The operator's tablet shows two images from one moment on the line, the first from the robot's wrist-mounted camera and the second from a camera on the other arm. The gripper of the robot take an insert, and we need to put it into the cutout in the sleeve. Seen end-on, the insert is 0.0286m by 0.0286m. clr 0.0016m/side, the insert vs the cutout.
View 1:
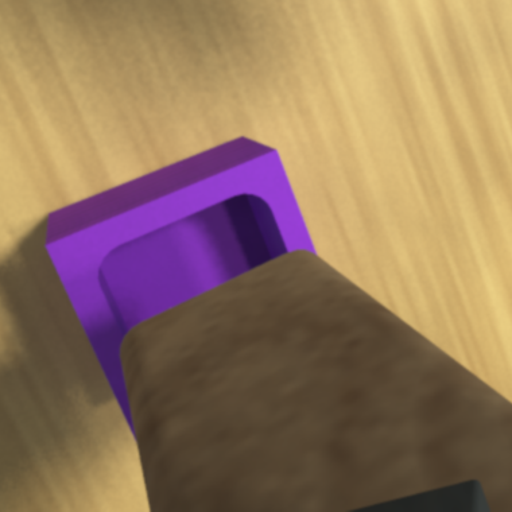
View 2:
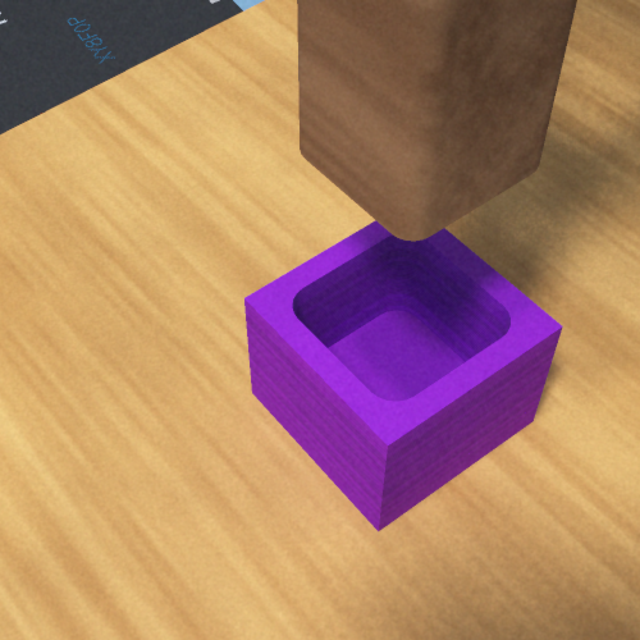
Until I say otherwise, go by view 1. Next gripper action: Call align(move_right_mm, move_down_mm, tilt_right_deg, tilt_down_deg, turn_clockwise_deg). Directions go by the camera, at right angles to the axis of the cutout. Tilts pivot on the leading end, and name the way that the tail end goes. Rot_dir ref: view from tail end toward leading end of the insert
align(0.4, -0.6, 0, 0, 0)
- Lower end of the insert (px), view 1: (255, 376)
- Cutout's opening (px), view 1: (211, 297)
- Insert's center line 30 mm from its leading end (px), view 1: (320, 482)
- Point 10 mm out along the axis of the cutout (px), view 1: (221, 313)
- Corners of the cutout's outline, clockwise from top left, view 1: (87, 258), (261, 184), (319, 331), (158, 416)
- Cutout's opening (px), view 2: (400, 312)
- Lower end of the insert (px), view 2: (417, 154)
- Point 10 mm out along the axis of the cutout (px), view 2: (404, 276)
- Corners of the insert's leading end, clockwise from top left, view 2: (289, 145), (425, 71), (550, 163), (409, 249)
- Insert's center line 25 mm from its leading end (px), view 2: (432, 16)
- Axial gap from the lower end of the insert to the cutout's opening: 38.2 mm
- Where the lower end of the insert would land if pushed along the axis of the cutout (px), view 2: (401, 309)
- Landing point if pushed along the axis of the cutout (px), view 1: (208, 301)
